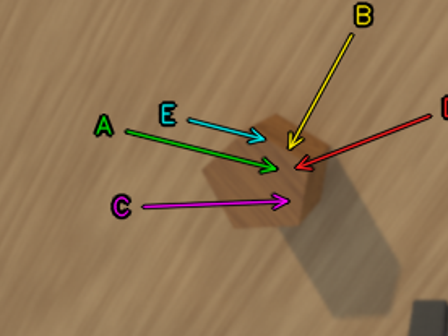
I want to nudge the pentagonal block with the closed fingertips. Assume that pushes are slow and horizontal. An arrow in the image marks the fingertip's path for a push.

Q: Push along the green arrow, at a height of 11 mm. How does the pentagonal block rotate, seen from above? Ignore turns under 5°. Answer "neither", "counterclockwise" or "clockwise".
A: neither

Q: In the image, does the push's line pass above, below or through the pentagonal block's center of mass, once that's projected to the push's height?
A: Through it

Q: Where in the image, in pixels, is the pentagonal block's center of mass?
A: [272, 173]

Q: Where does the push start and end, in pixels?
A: From [127, 131] to [275, 168]
